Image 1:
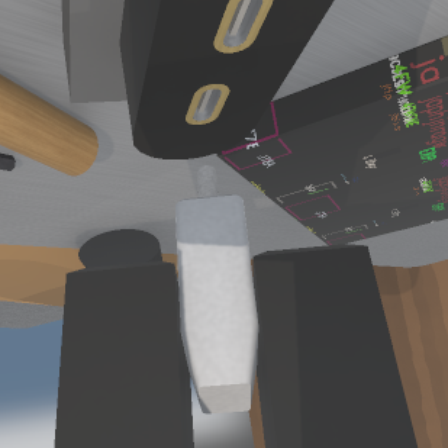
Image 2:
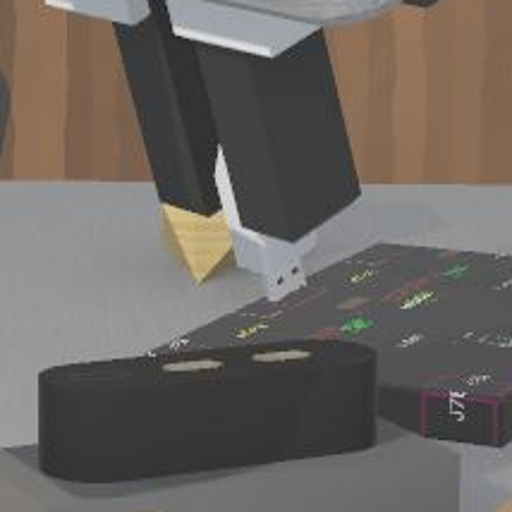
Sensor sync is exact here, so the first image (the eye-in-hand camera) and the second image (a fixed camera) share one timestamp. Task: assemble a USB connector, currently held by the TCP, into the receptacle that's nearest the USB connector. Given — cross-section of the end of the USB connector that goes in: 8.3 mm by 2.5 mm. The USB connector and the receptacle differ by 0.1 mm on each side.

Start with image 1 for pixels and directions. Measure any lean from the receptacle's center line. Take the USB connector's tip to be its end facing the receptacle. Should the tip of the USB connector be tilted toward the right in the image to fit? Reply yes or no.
no

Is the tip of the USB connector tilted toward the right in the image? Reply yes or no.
yes

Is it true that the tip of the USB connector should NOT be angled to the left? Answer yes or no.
no

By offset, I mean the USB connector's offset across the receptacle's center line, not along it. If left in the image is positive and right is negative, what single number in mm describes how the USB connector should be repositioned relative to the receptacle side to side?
-1.6 mm

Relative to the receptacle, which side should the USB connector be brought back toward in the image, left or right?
Right

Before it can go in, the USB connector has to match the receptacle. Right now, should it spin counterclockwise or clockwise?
clockwise

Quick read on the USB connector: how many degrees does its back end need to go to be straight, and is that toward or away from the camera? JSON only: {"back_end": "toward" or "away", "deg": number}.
{"back_end": "away", "deg": 22}

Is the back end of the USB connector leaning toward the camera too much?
Yes

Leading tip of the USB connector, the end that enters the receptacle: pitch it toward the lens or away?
Toward the lens
